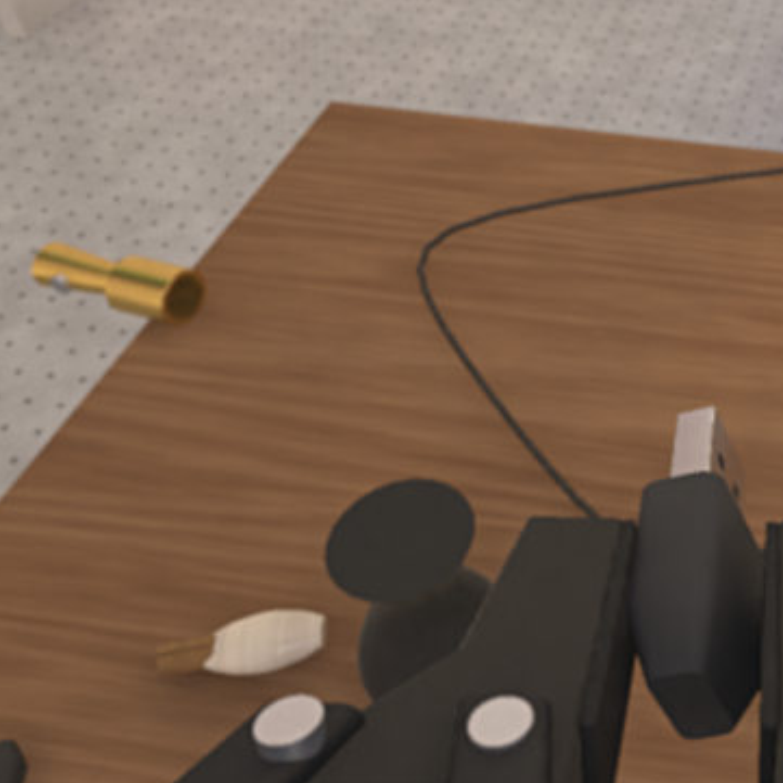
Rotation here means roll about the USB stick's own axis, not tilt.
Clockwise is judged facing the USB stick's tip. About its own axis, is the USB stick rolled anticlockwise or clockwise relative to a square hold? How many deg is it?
Clockwise, 19.2°
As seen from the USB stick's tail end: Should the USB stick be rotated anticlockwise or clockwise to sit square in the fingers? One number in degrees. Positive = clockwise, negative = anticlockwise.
19.2
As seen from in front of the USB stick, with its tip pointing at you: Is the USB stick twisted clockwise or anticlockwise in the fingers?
Clockwise
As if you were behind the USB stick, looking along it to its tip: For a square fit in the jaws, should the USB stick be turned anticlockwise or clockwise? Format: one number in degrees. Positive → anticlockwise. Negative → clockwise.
-19.2
